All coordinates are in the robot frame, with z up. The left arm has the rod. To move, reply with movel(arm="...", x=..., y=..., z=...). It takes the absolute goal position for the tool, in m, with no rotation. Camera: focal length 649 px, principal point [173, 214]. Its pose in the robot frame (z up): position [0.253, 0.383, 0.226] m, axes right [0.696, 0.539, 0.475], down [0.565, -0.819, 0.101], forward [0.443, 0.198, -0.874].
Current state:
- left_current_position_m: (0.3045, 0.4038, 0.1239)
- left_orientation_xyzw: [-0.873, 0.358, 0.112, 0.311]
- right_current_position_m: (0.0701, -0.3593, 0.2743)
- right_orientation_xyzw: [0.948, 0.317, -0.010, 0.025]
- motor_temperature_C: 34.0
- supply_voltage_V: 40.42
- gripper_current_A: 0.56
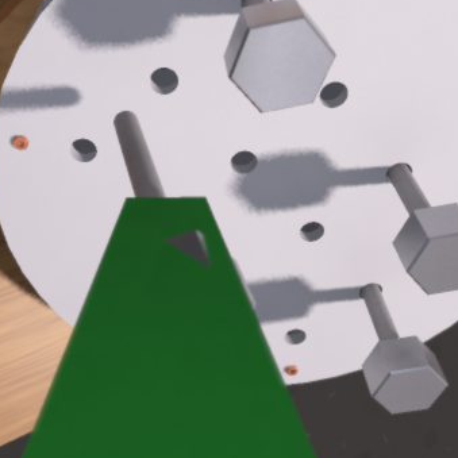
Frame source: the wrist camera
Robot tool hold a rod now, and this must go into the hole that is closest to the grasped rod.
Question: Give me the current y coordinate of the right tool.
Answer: -0.3593 m
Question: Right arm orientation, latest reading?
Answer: [0.948, 0.317, -0.010, 0.025]
